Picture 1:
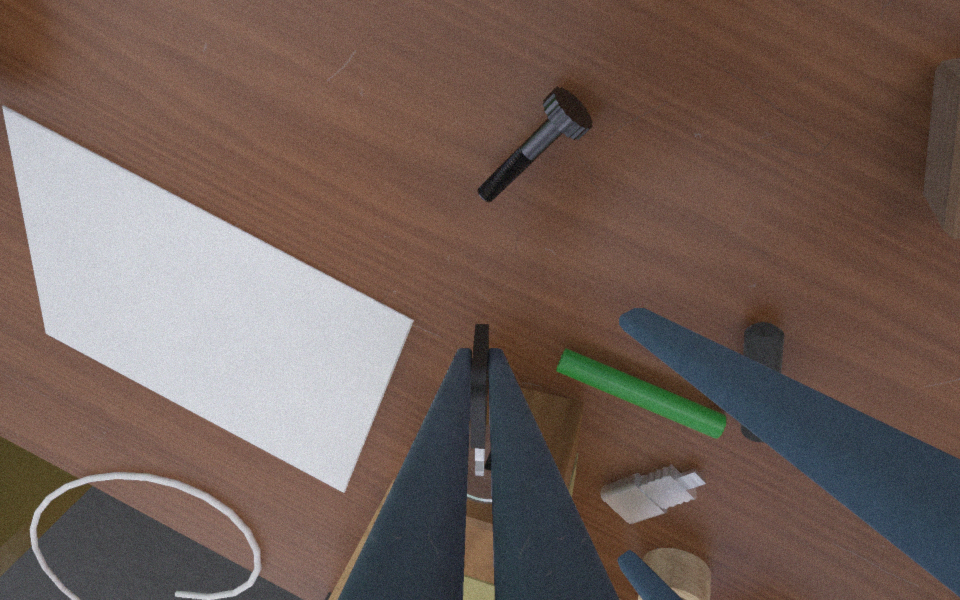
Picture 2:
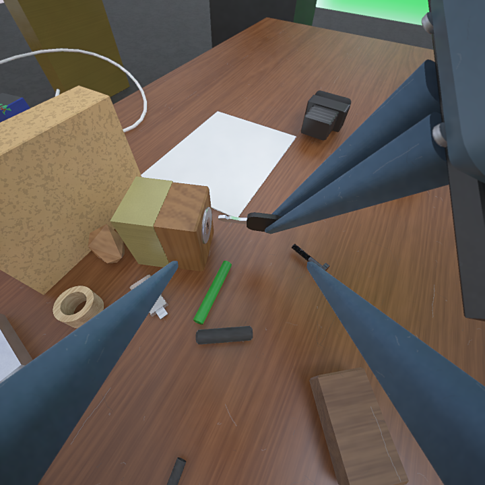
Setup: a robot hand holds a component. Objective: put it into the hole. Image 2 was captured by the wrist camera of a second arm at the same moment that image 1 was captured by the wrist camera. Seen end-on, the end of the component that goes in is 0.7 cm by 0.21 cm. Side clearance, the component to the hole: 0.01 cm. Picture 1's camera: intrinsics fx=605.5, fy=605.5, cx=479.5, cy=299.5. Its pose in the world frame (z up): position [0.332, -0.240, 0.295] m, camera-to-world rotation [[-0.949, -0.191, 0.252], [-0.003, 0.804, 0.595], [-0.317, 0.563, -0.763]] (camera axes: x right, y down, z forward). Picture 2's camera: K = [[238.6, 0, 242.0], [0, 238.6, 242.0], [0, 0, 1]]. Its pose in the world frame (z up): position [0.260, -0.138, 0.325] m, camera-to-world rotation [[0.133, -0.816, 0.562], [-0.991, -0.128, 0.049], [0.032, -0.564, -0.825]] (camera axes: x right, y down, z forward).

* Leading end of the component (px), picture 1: [479, 472]
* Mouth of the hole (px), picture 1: [491, 459]
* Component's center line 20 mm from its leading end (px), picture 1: [480, 419]
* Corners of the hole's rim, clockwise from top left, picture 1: [491, 449], [498, 451], [491, 471], [483, 468]
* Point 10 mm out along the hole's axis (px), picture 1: [491, 435]
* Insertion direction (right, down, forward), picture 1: [0.00, 0.80, 0.59]
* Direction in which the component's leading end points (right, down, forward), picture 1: [0.00, 0.80, 0.59]
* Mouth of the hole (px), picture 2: [207, 225]
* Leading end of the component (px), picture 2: [218, 217]
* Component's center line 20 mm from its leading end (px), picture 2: [247, 221]
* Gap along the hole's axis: 8.4 mm
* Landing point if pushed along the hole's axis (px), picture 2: [206, 215]
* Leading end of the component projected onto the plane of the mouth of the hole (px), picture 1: [479, 492]
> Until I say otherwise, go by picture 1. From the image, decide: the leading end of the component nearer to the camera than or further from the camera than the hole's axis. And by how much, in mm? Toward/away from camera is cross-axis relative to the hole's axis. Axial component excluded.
10.8 mm nearer
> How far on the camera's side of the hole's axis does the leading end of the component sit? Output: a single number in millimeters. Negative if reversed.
10.8
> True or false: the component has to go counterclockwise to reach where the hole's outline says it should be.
False.
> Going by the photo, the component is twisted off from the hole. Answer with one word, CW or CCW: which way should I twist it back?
CW
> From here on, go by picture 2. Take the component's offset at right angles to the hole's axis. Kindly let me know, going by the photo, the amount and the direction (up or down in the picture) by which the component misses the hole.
Up, 6.7 mm
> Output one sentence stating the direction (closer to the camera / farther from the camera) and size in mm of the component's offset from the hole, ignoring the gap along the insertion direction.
The component is 9.0 mm closer to the camera.
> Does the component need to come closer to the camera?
No.
